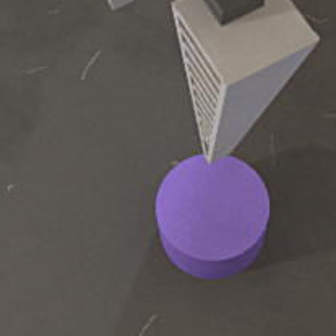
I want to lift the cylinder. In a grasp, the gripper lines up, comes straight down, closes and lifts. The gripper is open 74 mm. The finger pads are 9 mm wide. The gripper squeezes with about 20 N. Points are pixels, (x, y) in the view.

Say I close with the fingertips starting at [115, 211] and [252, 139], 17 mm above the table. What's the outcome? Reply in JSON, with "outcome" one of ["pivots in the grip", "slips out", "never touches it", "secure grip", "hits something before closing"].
{"outcome": "slips out"}
